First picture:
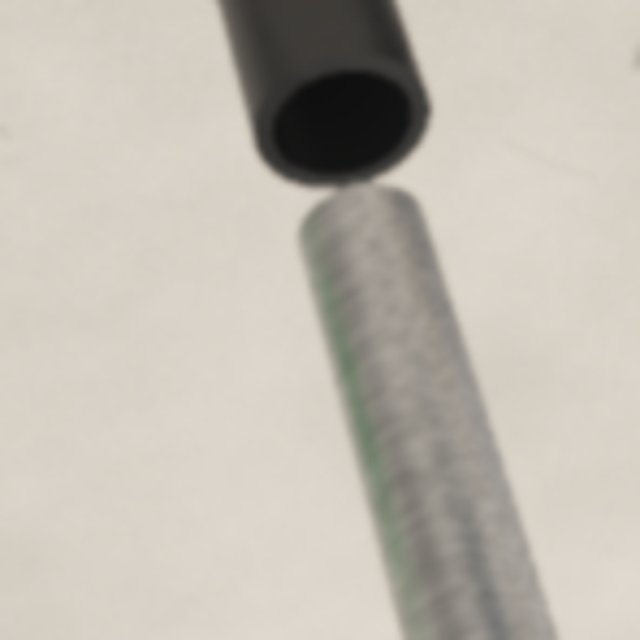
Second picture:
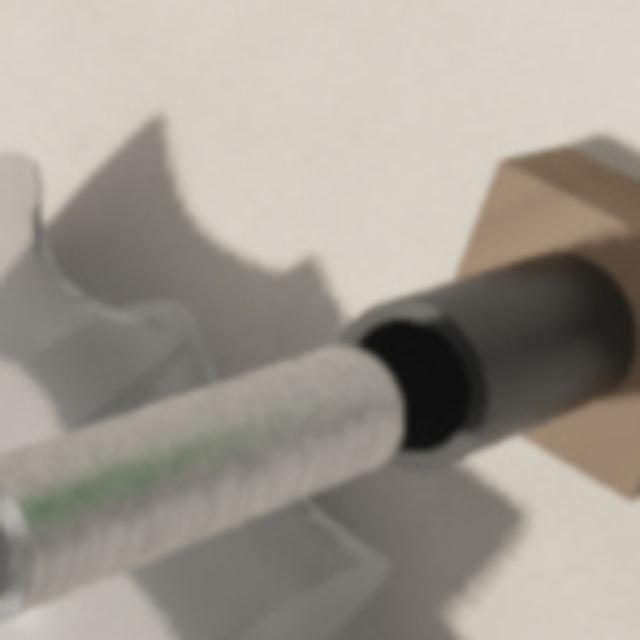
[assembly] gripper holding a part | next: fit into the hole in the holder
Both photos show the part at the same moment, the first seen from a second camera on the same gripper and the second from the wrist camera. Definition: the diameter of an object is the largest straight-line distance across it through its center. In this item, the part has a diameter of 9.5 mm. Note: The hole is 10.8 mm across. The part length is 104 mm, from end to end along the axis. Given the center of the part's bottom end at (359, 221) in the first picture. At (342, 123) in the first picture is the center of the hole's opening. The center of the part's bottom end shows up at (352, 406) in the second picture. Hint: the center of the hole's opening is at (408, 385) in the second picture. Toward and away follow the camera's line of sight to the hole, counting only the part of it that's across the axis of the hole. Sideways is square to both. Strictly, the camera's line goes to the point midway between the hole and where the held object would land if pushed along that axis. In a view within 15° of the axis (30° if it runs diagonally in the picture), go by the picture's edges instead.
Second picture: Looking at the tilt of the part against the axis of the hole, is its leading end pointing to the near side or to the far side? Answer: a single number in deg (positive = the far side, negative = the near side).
0
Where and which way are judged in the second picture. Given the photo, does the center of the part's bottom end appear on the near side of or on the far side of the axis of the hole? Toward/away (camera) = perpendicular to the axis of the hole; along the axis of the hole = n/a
Near side
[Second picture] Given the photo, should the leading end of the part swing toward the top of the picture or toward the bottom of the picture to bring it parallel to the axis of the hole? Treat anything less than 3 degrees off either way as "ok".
ok
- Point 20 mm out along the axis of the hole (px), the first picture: (400, 320)
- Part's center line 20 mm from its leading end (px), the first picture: (420, 434)
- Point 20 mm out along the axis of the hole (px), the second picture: (275, 434)
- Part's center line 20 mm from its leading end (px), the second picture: (207, 460)
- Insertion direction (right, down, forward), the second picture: [0.67, -0.05, 0.74]
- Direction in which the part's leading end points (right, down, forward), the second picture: [0.67, -0.05, 0.74]
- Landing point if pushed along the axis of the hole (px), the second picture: (418, 382)
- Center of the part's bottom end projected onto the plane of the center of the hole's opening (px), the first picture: (330, 124)
